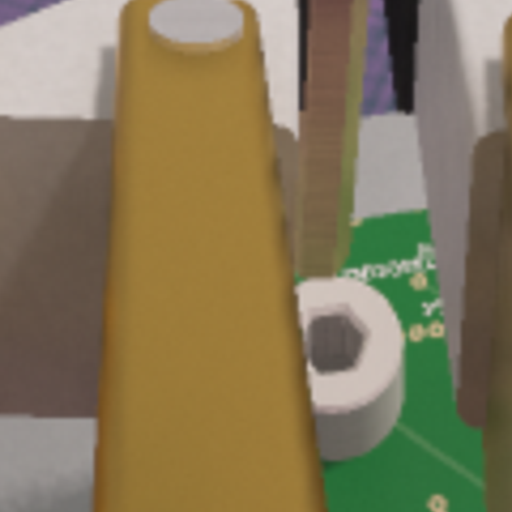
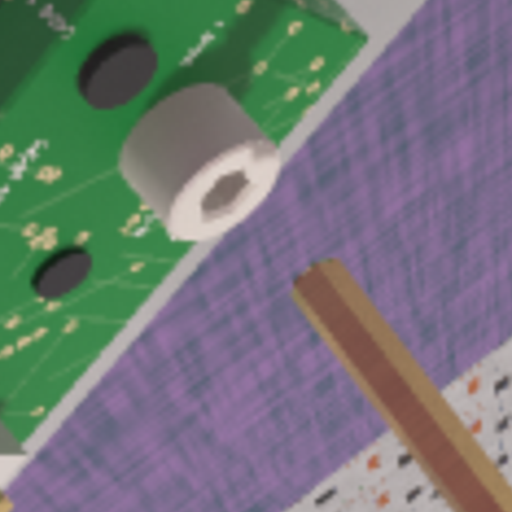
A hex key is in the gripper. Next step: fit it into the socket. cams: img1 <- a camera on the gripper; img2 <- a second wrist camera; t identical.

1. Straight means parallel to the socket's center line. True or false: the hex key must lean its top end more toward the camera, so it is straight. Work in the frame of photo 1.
True
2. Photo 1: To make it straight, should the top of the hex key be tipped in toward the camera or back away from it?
It should be tipped 4 degrees in toward the camera.
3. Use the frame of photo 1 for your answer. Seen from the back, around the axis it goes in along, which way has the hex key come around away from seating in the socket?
Clockwise
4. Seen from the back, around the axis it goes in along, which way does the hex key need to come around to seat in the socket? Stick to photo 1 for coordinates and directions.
Counterclockwise
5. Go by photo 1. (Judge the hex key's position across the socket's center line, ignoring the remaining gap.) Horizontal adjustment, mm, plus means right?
0.9 mm
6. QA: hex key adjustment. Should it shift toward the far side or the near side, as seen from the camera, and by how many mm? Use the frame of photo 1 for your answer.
Near side, 1.0 mm
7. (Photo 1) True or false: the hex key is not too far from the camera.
False
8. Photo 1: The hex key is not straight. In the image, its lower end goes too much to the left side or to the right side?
left
